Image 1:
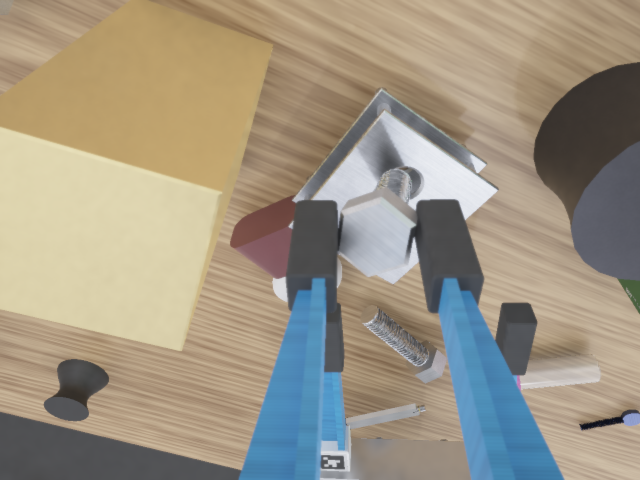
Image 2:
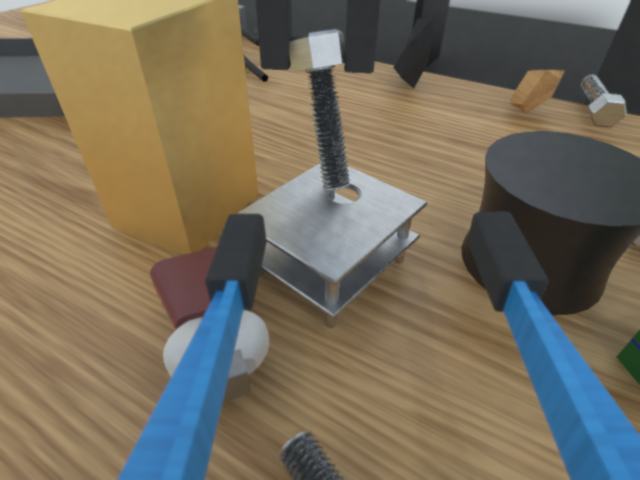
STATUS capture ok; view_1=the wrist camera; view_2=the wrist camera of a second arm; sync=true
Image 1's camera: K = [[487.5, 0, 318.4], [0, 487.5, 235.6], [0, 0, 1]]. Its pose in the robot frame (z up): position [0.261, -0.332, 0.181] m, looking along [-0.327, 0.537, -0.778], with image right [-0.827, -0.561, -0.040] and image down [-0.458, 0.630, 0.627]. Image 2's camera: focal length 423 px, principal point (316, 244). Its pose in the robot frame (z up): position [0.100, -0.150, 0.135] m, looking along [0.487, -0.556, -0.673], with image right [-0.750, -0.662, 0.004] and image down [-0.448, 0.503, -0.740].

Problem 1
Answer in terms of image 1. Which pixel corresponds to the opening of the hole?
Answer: (403, 184)
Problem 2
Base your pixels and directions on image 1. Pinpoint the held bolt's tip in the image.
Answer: (395, 184)
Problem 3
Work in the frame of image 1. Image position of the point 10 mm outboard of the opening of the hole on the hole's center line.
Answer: (406, 200)
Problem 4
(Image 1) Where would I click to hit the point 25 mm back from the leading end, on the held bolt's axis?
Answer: (387, 203)
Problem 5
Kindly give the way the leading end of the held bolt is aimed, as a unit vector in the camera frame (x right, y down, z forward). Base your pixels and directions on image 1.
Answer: [0.24, -0.33, 0.91]
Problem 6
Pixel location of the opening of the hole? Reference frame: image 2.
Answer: (343, 192)
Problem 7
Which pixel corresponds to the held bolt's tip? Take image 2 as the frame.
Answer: (336, 186)
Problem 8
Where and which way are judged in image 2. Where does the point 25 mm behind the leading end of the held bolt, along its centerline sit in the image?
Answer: (328, 125)
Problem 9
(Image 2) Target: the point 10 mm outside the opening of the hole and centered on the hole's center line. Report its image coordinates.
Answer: (344, 172)
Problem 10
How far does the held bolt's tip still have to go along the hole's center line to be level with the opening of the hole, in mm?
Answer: 2.2 mm
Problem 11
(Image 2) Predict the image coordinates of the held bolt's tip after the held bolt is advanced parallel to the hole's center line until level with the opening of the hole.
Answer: (336, 190)
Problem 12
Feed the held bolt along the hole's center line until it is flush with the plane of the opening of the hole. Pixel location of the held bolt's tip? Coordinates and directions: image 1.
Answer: (395, 181)
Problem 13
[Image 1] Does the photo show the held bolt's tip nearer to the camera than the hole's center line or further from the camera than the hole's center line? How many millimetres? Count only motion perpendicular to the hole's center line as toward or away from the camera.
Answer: 1.7 mm nearer
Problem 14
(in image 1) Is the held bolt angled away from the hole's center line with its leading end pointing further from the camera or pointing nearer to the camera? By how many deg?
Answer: 20.9° further
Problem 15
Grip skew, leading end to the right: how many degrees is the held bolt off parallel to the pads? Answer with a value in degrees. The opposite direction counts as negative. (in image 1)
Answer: +10.8
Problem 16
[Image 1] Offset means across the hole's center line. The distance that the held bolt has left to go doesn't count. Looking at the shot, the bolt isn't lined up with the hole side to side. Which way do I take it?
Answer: Right
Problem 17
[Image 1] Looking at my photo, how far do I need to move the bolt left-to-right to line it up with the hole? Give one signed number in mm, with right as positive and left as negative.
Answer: +2.8 mm
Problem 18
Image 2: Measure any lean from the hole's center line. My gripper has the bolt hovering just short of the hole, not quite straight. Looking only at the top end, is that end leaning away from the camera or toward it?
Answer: Away from the camera.
